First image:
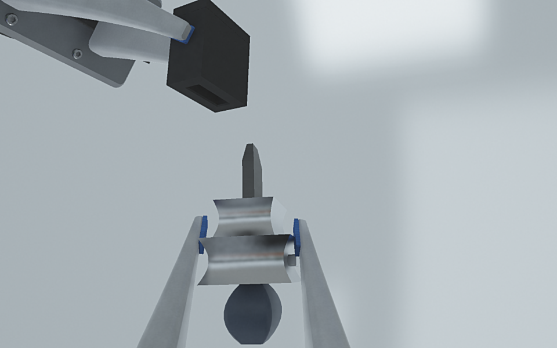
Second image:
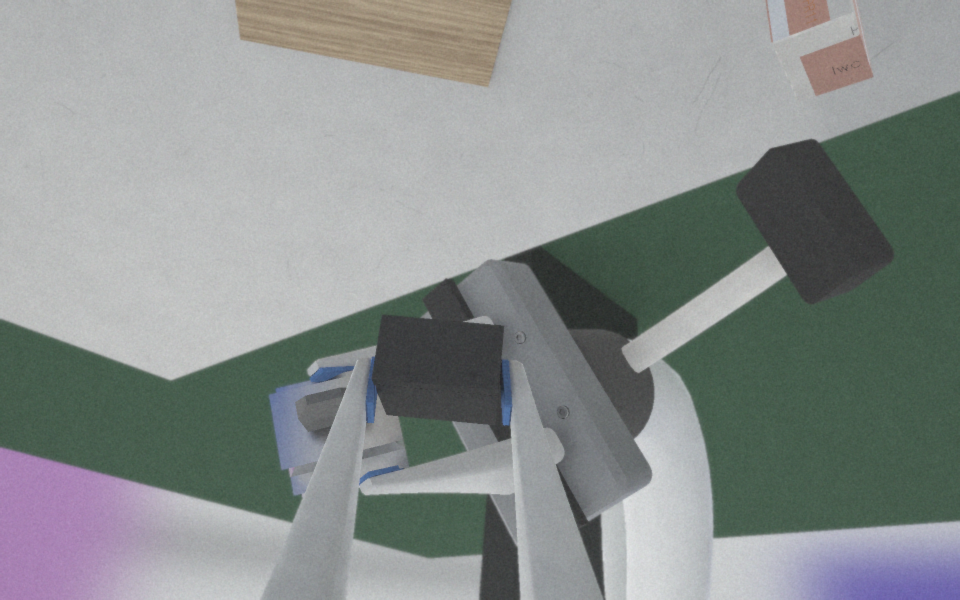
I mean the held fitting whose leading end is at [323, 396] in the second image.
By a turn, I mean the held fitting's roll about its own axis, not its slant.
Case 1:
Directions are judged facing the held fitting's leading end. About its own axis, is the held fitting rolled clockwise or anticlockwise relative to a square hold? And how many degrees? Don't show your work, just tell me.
clockwise, 13 degrees
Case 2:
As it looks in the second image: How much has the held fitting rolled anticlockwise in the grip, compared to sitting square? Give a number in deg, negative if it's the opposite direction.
-13
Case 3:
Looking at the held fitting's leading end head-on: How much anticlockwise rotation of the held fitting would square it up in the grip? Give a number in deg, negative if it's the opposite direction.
13
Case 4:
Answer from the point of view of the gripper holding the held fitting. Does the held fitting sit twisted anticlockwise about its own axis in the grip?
yes
